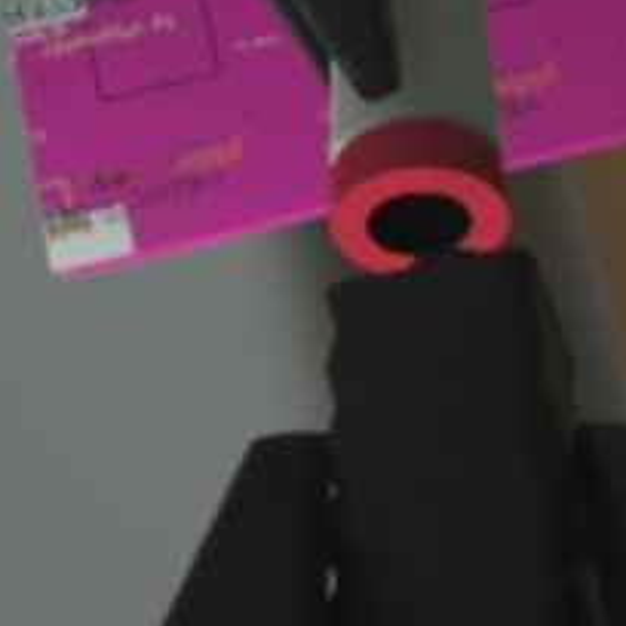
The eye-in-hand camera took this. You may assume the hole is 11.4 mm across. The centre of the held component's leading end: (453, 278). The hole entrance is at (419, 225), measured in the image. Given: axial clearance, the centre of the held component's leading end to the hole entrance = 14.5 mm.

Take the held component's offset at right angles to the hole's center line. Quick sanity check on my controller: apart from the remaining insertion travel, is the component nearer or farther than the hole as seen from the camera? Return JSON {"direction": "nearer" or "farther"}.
{"direction": "nearer"}
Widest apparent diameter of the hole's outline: 103 px
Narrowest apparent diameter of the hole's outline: 63 px
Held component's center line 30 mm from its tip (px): (475, 592)
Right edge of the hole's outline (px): (471, 222)
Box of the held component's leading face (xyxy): [400, 247, 505, 307]
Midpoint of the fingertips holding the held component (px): (452, 447)
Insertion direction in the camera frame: [-0.02, -0.76, 0.65]
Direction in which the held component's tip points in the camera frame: [-0.02, -0.76, 0.65]
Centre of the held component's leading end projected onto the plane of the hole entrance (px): (444, 162)
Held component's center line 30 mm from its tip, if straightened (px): (476, 592)
